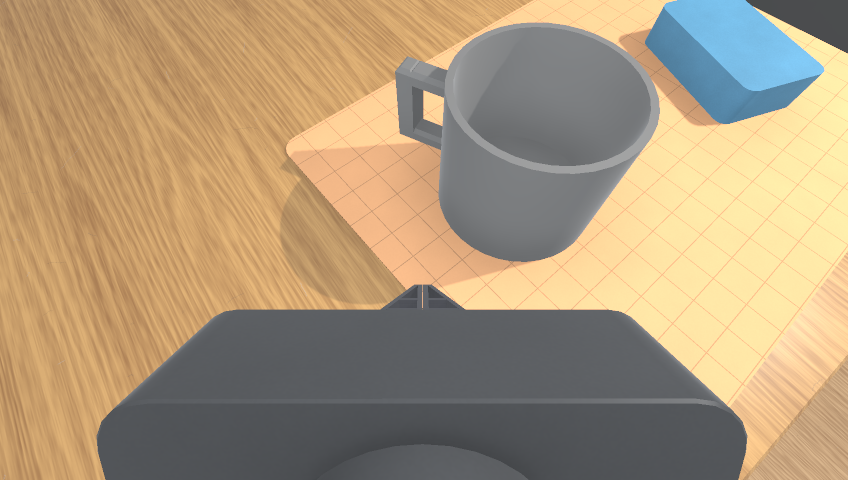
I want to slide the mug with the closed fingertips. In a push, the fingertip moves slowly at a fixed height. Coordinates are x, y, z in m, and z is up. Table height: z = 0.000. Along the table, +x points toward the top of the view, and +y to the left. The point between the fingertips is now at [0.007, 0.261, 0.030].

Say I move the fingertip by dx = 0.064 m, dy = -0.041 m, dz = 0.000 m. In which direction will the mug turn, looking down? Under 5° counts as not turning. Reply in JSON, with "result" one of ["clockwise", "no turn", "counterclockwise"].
{"result": "no turn"}

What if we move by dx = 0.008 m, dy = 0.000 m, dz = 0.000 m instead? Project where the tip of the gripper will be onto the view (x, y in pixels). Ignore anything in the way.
[422, 274]

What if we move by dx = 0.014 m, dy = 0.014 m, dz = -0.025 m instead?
[394, 282]

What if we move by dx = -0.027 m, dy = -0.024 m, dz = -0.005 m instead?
[481, 358]
